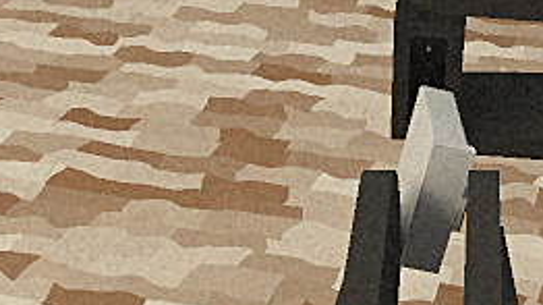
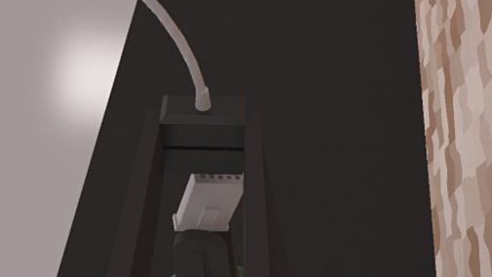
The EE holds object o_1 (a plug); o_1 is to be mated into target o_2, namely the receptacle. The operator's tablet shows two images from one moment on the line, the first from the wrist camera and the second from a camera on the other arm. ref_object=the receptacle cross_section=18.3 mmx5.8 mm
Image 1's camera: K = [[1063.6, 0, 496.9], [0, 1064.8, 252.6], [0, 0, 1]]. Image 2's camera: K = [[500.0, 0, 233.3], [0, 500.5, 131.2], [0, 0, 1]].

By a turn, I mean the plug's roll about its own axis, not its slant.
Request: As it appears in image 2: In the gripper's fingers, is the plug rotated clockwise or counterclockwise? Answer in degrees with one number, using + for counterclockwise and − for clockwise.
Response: 17
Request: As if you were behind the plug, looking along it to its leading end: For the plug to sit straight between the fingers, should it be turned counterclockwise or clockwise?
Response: Counterclockwise
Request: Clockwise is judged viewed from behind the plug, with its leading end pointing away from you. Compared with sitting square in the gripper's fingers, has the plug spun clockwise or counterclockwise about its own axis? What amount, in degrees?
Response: Clockwise, 17°
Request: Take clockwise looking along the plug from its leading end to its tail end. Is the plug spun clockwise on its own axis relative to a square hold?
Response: No
